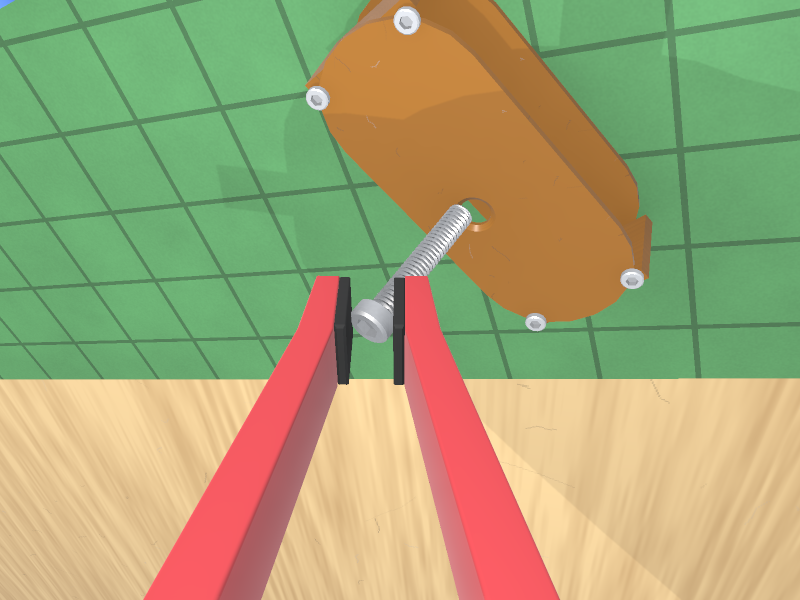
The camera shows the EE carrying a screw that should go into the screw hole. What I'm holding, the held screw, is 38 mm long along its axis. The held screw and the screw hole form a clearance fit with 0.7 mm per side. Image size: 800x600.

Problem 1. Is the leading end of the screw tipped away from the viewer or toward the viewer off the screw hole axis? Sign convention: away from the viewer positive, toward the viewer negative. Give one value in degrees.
-12.2
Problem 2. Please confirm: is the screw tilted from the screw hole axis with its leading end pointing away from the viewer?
no
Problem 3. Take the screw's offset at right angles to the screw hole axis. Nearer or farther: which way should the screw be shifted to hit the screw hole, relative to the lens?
Farther
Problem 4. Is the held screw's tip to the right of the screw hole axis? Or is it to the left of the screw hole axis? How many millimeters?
left, 3 mm
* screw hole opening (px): (474, 214)
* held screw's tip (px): (461, 213)
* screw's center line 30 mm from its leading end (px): (388, 302)
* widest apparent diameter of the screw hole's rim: 32 px
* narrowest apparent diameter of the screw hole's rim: 25 px
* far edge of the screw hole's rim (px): (470, 226)
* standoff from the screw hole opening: 3 mm
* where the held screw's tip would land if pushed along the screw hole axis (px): (463, 206)
